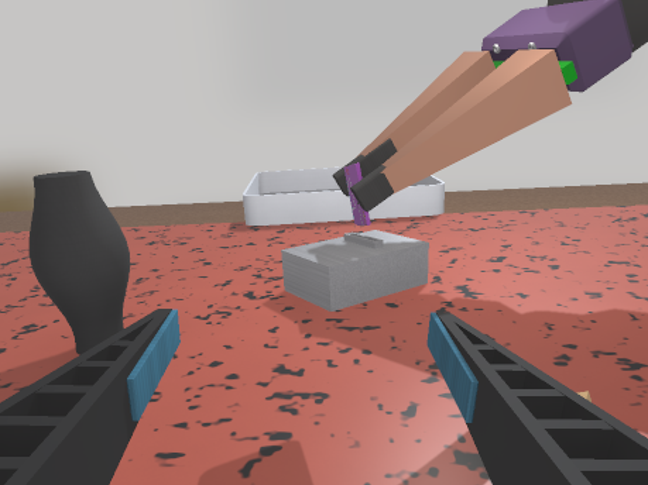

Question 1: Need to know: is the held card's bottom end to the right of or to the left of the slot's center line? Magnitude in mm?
0 mm
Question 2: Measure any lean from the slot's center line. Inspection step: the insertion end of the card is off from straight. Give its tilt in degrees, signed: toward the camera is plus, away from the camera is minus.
8°
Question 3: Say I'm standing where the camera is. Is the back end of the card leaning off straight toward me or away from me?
Away
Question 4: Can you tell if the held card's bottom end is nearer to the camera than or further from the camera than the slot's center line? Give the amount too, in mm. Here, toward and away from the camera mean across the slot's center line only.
Unclear from this view: somewhere between 12 mm nearer and 3 mm further. A closer look or another angle would help.
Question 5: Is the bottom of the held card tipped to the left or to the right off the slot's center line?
Right
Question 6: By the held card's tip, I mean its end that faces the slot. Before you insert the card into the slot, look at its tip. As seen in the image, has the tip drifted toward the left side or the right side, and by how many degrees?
The right side, 10 degrees
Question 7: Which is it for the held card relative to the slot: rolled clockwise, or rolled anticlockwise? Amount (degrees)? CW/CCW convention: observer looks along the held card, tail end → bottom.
21° clockwise
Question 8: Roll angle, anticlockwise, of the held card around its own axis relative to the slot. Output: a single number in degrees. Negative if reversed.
-21
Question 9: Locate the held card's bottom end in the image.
(362, 225)
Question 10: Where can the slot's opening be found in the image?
(362, 236)
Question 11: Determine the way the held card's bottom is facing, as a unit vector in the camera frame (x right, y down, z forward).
[0.21, 0.94, 0.26]
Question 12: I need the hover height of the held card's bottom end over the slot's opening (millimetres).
7
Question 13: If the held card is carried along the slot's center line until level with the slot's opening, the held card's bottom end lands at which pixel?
(362, 236)
